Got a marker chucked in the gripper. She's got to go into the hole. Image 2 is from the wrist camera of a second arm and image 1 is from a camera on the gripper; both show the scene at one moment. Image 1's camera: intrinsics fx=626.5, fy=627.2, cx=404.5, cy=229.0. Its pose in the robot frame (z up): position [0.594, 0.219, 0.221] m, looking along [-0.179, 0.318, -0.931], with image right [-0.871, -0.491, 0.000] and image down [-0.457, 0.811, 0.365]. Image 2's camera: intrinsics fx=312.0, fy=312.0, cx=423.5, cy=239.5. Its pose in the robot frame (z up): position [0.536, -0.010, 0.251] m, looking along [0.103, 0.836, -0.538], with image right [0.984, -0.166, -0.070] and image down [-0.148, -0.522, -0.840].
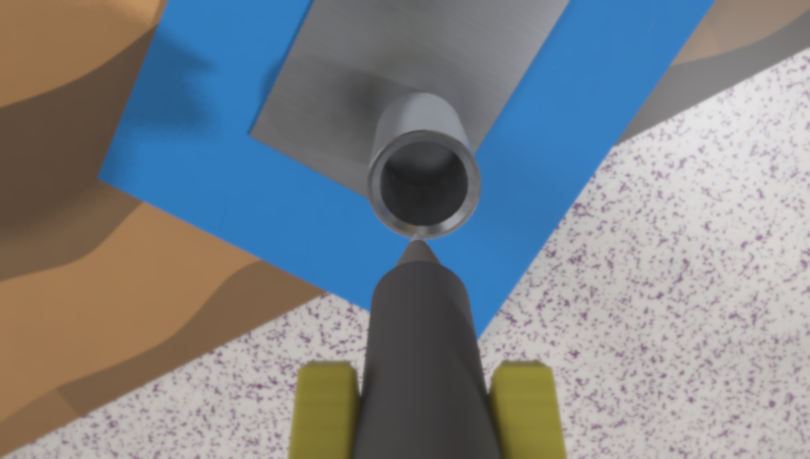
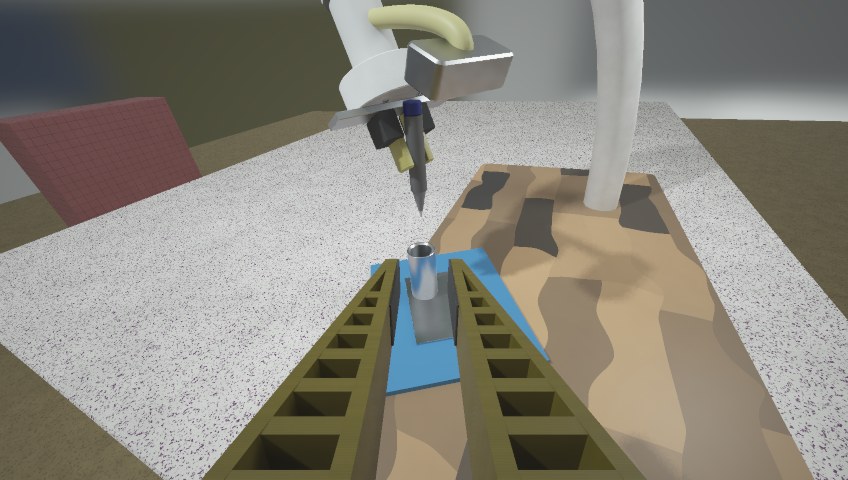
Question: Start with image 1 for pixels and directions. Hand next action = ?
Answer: It's lined up and straight, so guide it straight in.
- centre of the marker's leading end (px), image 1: (417, 236)
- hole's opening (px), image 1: (424, 186)
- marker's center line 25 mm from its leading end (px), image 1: (419, 294)
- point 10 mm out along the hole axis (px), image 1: (425, 199)
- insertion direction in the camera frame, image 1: [0.00, -0.37, 0.93]
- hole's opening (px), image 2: (421, 249)
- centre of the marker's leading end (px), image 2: (421, 216)
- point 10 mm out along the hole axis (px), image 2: (420, 241)
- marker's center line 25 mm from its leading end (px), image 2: (419, 193)
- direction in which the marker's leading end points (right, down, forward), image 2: [0.07, 0.84, 0.54]
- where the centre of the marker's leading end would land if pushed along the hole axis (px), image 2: (424, 249)
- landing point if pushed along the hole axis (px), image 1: (414, 180)
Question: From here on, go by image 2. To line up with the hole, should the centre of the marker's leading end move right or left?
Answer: left
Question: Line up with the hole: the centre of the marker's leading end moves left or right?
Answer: left
